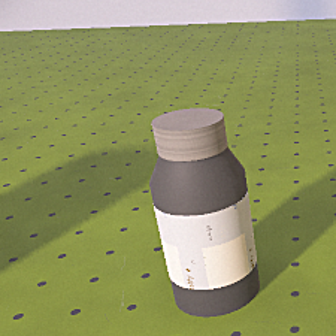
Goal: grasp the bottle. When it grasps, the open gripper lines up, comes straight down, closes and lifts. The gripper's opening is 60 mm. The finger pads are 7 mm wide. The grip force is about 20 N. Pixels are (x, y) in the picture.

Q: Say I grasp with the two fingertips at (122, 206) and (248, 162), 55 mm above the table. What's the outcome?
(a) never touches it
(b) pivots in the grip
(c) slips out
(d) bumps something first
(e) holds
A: e
